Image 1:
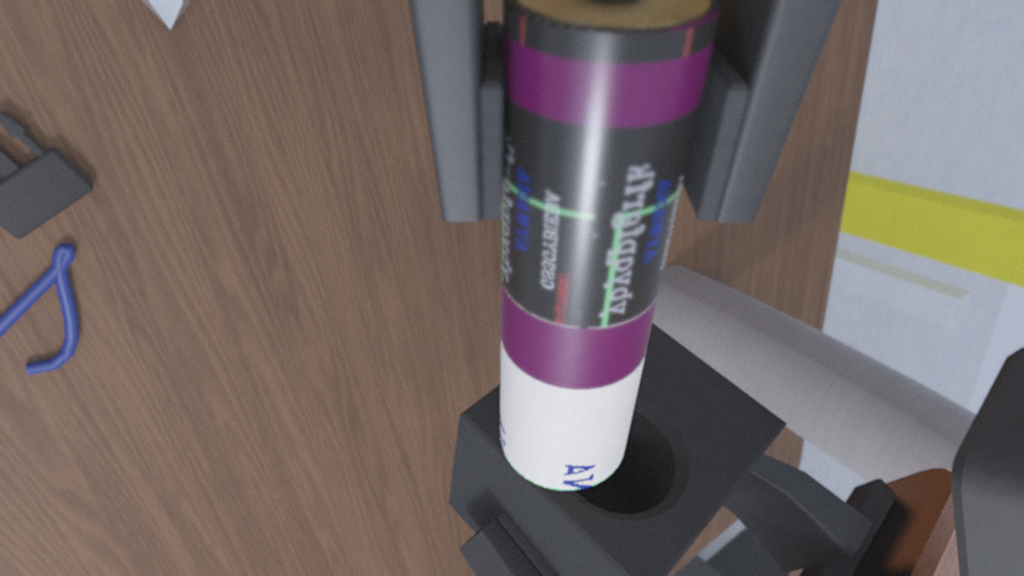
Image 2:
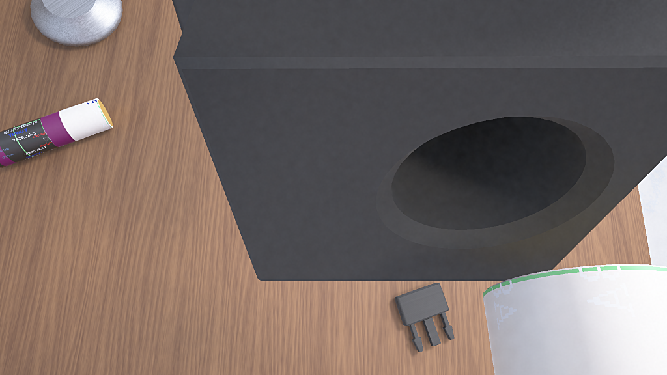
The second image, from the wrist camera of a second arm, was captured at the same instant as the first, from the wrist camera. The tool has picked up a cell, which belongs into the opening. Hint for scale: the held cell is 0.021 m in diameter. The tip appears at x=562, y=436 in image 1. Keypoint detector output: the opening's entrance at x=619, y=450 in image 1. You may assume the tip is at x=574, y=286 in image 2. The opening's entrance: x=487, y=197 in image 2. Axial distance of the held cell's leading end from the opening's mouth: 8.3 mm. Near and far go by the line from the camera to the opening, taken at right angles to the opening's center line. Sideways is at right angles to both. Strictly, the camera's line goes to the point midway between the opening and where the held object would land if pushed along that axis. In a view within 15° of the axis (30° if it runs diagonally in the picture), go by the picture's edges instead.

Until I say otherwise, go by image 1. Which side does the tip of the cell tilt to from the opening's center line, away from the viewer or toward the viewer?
toward
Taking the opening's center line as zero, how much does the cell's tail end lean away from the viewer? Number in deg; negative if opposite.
3.5
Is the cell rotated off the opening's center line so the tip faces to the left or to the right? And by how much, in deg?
8.8 degrees right
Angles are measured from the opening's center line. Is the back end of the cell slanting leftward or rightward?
It slants leftward.
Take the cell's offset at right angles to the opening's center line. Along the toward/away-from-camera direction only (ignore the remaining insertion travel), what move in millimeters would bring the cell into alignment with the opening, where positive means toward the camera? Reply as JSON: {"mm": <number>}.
{"mm": -7.8}
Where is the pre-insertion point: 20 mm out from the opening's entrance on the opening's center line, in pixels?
x=650, y=389
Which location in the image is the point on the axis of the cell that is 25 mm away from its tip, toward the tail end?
x=574, y=329
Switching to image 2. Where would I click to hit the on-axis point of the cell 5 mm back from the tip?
x=586, y=330
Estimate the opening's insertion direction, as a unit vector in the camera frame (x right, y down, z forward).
[0.00, -0.81, 0.59]
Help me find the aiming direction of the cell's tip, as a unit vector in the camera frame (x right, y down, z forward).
[0.01, -0.89, 0.45]
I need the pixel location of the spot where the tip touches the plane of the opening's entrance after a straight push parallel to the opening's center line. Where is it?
x=552, y=226
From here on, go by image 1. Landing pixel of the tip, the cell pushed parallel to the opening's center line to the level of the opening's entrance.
x=553, y=460
